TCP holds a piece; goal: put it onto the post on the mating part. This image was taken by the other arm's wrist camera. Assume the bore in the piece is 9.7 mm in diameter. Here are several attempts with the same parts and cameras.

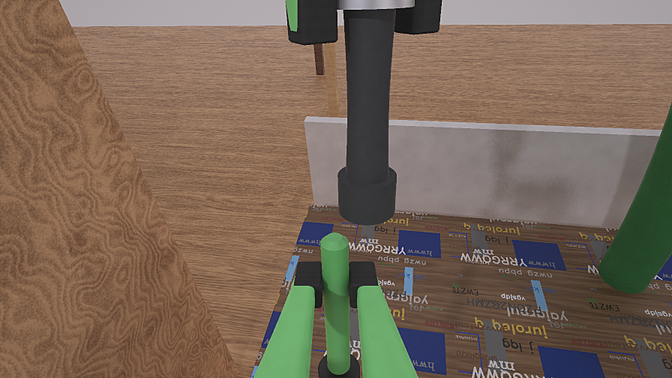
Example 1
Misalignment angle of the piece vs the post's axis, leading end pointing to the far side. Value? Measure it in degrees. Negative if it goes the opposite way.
0
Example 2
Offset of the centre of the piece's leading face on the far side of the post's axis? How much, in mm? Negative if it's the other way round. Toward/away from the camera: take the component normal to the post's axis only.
+2.0
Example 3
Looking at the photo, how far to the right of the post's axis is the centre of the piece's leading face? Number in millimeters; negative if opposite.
+10.2
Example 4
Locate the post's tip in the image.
[334, 237]
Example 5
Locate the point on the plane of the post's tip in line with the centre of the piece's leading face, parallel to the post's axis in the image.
[366, 233]
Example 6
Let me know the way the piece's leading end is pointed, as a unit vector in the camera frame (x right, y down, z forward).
[0.03, 0.88, 0.47]

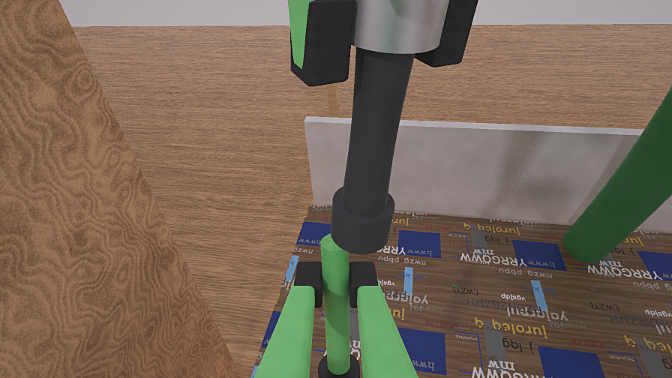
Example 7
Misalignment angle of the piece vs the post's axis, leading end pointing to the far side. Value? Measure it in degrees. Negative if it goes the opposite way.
+10
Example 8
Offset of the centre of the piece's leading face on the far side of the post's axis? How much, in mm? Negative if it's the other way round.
-5.2
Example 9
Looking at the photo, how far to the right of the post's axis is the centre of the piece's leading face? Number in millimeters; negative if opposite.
+7.7
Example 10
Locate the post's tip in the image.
[334, 237]
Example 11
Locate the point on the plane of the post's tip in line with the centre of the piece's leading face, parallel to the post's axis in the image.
[359, 246]
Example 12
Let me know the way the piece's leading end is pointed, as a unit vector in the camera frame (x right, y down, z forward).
[-0.06, 0.78, 0.62]

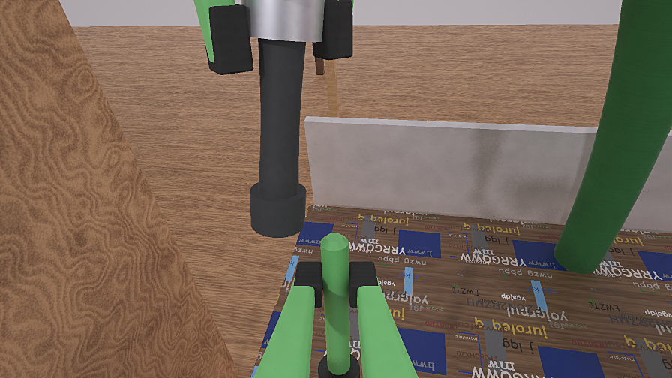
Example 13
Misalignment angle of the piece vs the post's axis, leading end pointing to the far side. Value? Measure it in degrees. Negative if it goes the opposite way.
-3
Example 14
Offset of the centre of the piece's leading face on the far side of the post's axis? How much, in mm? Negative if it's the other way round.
+7.0
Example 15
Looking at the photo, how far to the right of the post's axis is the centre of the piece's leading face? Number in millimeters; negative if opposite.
-17.6
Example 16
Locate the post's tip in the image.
[334, 237]
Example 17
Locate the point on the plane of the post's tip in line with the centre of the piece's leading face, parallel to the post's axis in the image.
[278, 229]
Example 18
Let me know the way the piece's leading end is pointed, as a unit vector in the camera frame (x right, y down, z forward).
[-0.08, 0.91, 0.41]

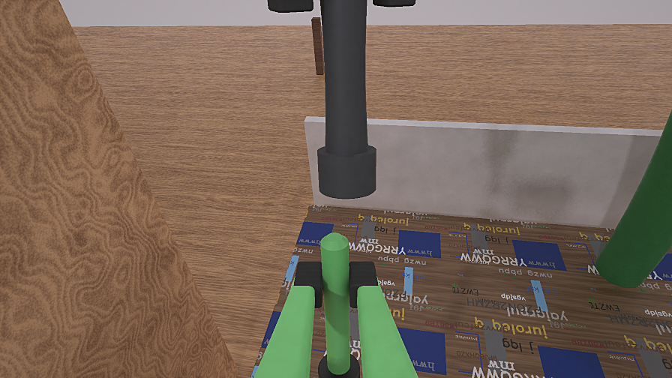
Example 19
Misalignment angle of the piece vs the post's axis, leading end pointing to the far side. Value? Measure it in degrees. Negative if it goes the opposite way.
-9
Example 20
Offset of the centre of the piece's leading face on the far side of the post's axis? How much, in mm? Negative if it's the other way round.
+2.9
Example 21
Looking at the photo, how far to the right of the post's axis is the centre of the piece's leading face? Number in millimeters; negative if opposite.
+4.4
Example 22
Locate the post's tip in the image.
[334, 237]
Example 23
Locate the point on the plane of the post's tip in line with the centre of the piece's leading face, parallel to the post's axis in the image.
[348, 231]
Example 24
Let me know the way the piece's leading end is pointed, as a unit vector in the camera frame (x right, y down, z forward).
[0.03, 0.94, 0.33]

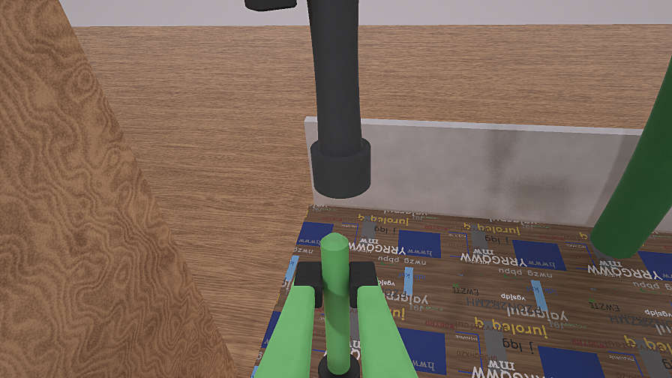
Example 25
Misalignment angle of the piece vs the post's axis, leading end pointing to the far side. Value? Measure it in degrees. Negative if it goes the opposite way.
+5
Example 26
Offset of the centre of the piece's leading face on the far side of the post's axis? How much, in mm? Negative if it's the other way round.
+3.7
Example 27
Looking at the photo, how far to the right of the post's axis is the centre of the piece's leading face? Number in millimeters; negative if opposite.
+2.9
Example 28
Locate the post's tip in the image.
[334, 237]
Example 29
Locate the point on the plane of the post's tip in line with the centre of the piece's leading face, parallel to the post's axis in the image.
[343, 230]
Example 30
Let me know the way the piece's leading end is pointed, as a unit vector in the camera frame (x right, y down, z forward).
[0.05, 0.84, 0.54]

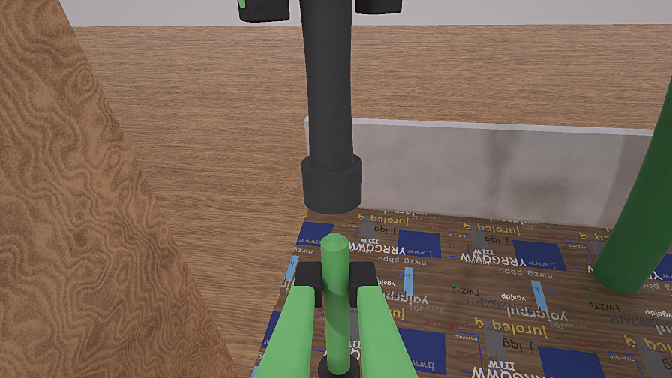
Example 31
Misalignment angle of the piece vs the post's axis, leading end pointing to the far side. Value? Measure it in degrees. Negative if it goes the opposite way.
0
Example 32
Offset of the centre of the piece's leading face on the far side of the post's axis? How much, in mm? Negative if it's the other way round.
0.0
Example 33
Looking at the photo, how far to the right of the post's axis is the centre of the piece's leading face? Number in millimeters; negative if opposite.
0.0
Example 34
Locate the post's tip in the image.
[334, 237]
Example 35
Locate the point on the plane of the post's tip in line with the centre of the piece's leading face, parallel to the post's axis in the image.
[334, 237]
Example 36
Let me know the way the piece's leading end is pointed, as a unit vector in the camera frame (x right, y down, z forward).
[0.03, 0.88, 0.47]

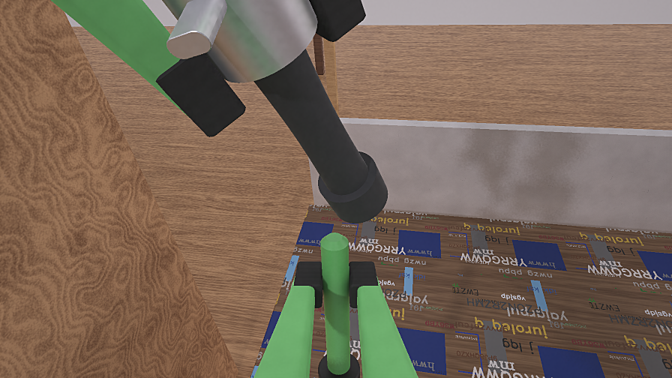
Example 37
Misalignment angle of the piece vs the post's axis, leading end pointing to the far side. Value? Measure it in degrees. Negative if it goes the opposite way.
+27
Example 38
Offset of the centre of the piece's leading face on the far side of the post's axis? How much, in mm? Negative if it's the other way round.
+1.4
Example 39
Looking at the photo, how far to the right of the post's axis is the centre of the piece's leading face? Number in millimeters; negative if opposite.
+8.2
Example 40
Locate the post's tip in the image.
[334, 237]
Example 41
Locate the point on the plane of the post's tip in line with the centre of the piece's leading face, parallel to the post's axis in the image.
[360, 234]
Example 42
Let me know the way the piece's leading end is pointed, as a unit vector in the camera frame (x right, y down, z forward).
[0.36, 0.54, 0.76]

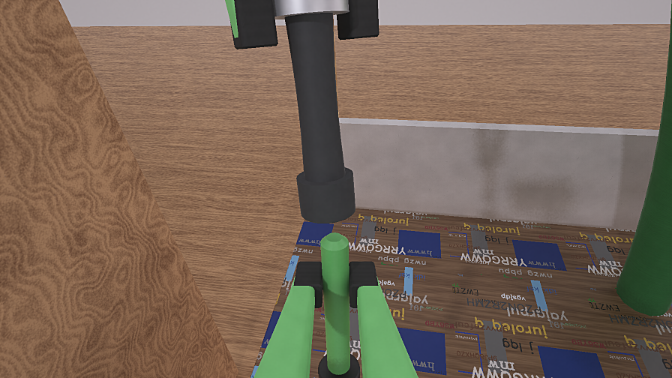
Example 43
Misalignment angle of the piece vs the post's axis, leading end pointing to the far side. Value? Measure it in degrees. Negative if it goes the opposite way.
-6
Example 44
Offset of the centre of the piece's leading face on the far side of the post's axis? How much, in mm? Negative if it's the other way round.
+3.9
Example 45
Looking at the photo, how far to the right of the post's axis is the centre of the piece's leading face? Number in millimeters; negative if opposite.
-1.6
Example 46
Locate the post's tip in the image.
[334, 237]
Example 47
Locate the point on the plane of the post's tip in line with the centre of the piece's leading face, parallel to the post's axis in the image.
[329, 230]
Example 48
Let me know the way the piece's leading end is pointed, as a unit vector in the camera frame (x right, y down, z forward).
[0.08, 0.93, 0.37]
